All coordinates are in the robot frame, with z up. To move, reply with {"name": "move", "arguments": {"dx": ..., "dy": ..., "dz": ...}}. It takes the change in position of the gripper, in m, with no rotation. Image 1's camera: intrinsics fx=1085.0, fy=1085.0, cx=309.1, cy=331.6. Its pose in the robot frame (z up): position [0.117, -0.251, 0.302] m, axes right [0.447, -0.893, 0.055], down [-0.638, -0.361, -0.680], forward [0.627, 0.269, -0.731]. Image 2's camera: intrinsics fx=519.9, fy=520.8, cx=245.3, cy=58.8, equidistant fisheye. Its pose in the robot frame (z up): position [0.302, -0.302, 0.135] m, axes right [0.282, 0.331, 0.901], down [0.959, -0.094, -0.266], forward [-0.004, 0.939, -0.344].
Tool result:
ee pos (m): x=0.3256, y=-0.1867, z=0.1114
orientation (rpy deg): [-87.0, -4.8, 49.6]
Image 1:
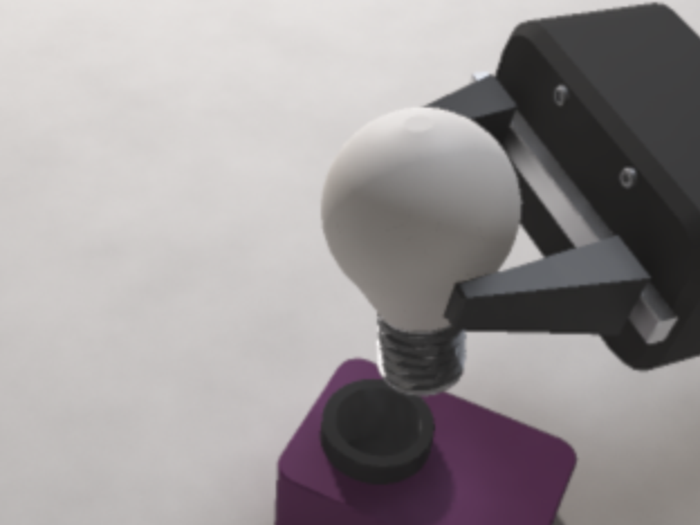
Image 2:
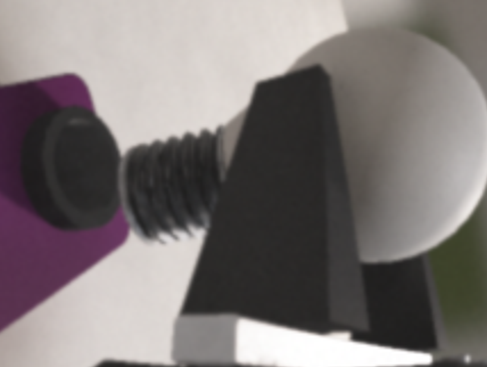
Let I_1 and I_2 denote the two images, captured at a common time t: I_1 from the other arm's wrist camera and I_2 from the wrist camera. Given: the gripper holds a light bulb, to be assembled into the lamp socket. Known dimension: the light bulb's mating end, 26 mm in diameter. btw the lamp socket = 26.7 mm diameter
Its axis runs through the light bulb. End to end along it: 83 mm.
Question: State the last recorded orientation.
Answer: [-87.0, -4.8, 49.6]

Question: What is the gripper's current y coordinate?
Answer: -0.1867 m

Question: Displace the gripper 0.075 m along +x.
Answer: {"name": "move", "arguments": {"dx": 0.0750, "dy": 0.0000, "dz": 0.0000}}

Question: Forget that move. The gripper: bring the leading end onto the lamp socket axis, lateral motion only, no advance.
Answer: {"name": "move", "arguments": {"dx": -0.0090, "dy": 0.0078, "dz": 0.0000}}
